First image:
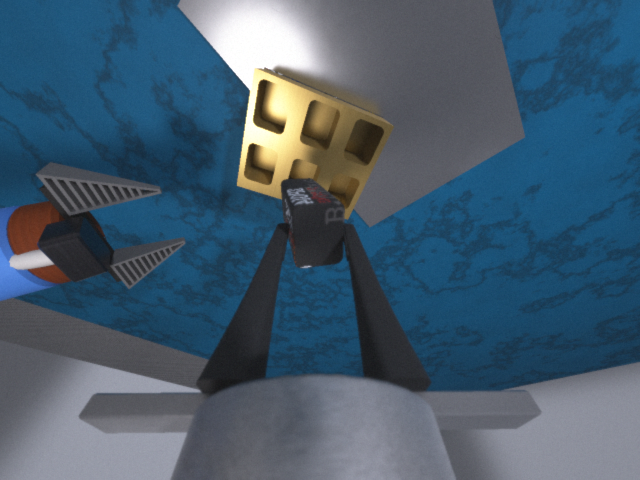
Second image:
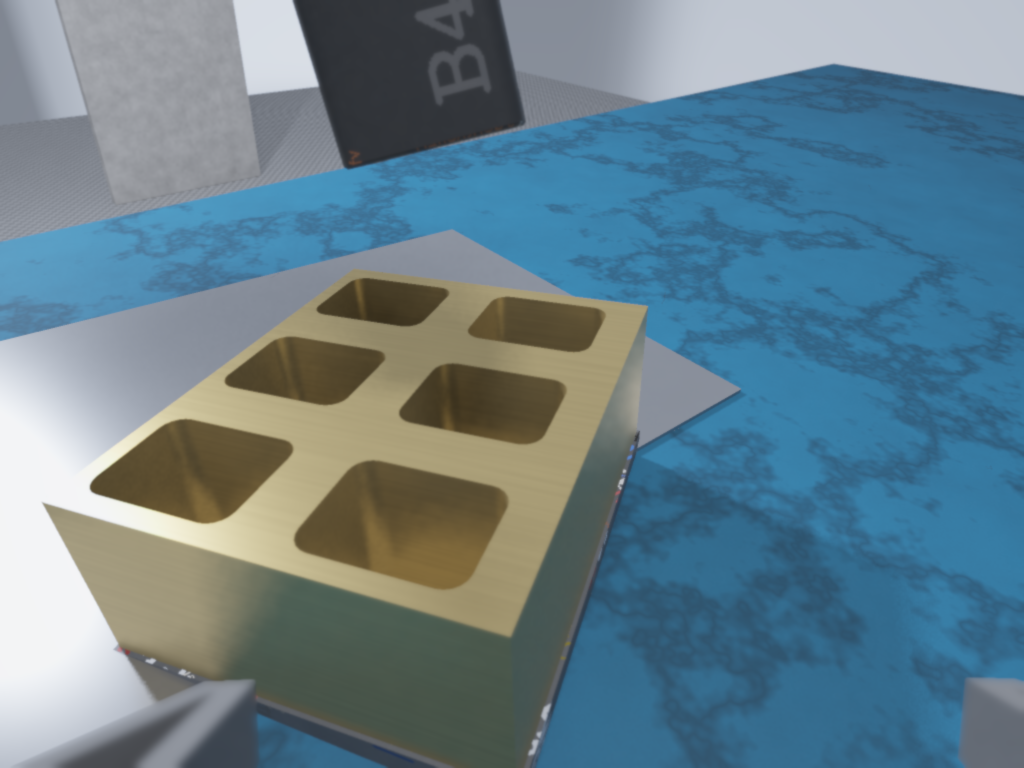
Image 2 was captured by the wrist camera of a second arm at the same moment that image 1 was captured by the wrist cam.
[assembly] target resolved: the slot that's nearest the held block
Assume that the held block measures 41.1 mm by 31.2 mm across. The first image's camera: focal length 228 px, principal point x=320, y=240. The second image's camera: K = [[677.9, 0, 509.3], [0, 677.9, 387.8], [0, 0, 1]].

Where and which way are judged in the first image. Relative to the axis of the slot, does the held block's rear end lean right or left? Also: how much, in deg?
10° right

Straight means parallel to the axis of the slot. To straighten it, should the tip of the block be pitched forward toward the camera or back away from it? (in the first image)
The tip should be pitched forward toward the camera.

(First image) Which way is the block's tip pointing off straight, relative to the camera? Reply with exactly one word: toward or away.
away

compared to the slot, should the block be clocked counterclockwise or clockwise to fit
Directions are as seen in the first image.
clockwise

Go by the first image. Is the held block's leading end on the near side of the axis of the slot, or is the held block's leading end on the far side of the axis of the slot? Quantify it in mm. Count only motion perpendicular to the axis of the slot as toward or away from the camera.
7.0 mm to the near side

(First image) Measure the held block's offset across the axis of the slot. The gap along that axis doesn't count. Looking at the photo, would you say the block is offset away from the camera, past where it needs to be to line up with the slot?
No
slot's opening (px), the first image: x=302, y=179
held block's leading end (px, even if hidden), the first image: x=298, y=201
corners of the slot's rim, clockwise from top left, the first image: x=294, y=157, x=321, y=166, x=310, y=198, x=284, y=190
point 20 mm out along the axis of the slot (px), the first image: x=301, y=185
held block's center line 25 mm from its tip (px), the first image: x=302, y=208
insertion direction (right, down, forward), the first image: [-0.01, -0.59, 0.81]
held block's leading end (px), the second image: x=440, y=146
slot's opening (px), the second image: x=484, y=400
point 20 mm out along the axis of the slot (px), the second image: x=481, y=340
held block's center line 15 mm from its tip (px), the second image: x=422, y=78
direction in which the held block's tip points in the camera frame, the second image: [0.23, 0.91, 0.34]
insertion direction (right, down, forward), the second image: [0.03, 0.84, 0.55]
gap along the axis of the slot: 72.0 mm
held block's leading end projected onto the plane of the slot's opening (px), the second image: x=460, y=400
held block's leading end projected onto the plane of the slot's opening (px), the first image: x=302, y=173

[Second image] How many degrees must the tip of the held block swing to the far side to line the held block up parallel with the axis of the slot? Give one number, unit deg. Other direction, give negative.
13

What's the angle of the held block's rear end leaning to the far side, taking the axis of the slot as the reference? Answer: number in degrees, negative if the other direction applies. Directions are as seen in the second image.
13
